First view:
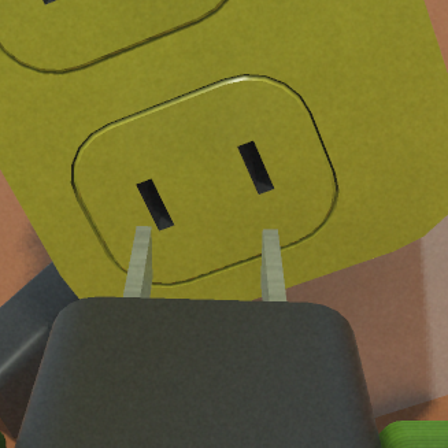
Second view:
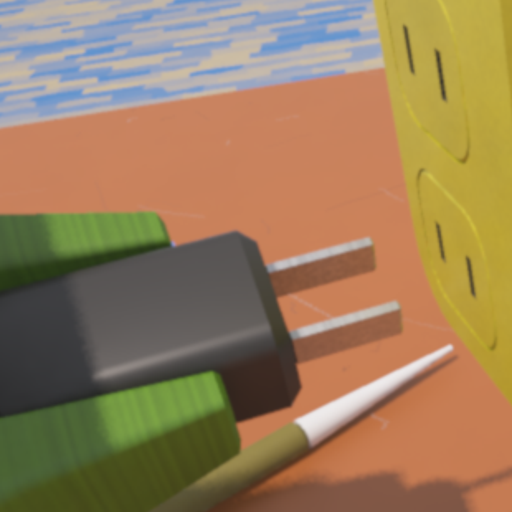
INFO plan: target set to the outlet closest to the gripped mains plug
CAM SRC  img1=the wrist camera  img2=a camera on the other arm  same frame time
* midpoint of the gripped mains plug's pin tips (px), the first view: [206, 251]
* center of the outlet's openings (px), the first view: [205, 186]
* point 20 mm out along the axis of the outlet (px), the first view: [209, 301]
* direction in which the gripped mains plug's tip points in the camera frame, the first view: [0.04, -0.34, 0.94]
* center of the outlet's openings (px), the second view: [455, 259]
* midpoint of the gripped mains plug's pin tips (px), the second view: [387, 284]
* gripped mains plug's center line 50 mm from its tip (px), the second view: [40, 382]
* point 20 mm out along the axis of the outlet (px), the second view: [328, 297]
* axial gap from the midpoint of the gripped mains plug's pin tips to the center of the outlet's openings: 10.9 mm
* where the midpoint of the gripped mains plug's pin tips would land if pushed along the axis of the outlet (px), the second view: [455, 263]
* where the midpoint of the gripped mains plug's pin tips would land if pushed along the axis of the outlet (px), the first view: [204, 195]

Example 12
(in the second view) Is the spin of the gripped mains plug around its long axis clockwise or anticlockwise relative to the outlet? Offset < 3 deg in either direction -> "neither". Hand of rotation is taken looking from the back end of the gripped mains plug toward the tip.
clockwise

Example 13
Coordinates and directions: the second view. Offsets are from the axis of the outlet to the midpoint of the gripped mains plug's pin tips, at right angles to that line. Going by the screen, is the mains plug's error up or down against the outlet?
The error is down on the screen.

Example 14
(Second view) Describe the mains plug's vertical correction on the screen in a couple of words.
Move it up

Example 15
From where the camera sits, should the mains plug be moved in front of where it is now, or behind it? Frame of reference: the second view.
in front

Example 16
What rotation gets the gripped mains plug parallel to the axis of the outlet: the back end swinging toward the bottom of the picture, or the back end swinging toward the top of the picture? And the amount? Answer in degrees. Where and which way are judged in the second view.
down, 1.3 deg

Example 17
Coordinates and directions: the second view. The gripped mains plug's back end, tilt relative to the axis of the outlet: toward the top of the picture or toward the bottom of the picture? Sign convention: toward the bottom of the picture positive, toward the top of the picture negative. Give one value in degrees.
-1.3

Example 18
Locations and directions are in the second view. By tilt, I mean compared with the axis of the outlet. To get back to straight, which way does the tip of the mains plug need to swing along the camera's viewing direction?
Away from the camera

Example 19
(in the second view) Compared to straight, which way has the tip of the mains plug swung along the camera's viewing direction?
Toward the camera
